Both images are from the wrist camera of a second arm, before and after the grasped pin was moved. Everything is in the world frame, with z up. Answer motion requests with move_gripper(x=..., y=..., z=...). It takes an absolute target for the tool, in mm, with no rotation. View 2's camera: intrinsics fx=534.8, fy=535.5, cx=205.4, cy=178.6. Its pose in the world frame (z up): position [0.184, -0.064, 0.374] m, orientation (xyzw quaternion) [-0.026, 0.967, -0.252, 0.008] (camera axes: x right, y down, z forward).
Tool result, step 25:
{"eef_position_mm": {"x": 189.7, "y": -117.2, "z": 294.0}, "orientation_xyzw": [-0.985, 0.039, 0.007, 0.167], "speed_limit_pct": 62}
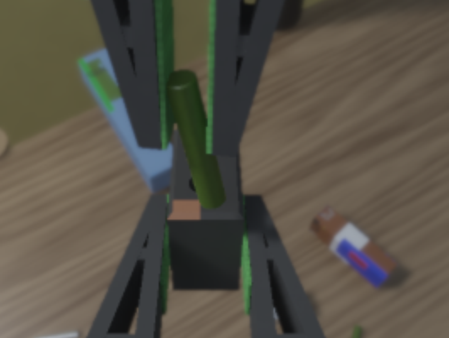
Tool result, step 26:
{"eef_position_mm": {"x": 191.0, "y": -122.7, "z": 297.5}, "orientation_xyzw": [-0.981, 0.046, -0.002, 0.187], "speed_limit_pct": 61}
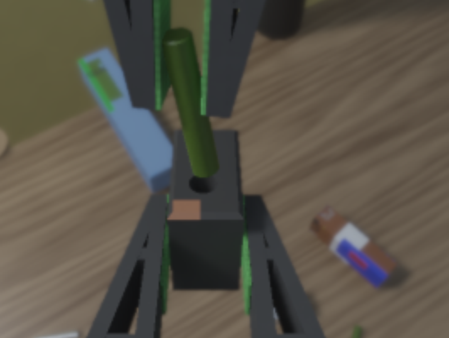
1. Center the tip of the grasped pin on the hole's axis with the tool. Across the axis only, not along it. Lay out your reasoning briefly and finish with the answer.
Now at {"x": 191.0, "y": -122.7, "z": 297.5}
Move by {"x": 1.2, "y": -8.2, "z": -2.5}
x: 191.0 + 1.2 = 192.2
y: -122.7 - 8.2 = -130.9
z: 297.5 - 2.5 = 295.0
Answer: move_gripper(x=192.2, y=-130.9, z=295.0)

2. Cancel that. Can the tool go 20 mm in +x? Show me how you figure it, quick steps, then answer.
Now at {"x": 191.0, "y": -122.7, "z": 297.5}
Move by {"x": 20.0, "y": 0.0, "z": 0.0}
x: 191.0 + 20.0 = 211.0
y: -122.7 + 0.0 = -122.7
z: 297.5 + 0.0 = 297.5
Answer: move_gripper(x=211.0, y=-122.7, z=297.5)
